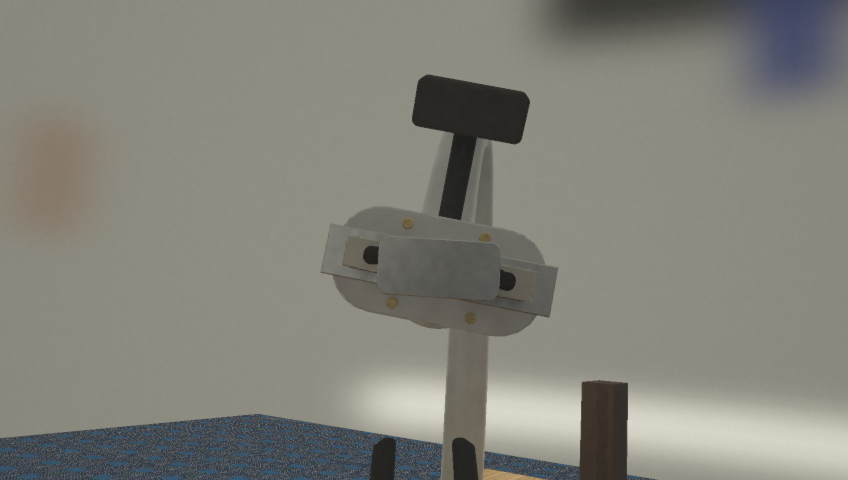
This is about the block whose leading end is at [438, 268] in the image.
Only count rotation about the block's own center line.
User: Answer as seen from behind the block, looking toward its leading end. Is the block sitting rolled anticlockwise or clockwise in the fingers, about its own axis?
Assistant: clockwise
